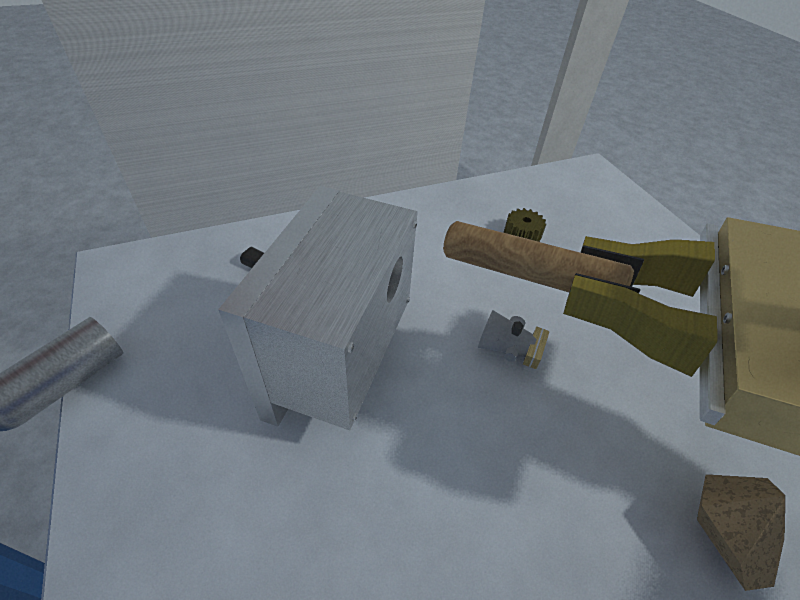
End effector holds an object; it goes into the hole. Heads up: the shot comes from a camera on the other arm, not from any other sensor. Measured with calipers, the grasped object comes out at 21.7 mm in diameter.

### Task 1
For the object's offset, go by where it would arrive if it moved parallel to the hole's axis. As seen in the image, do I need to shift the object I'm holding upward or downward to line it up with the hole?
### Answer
downward

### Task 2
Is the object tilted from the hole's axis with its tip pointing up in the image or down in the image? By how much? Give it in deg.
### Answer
1 deg up

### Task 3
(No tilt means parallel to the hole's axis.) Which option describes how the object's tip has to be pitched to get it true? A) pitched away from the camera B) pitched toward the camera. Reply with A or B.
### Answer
B

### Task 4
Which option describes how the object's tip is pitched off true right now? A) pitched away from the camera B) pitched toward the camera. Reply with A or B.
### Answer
A

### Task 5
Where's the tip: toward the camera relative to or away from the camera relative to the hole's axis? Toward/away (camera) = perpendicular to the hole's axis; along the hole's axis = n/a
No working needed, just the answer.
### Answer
away
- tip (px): (449, 238)
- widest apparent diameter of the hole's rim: 48 px
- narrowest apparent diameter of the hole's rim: 10 px
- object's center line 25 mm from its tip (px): (490, 249)
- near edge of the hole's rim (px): (389, 279)
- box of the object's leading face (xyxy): [443, 223, 454, 253]

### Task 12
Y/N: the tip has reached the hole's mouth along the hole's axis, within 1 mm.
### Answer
no
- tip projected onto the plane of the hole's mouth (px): (414, 229)
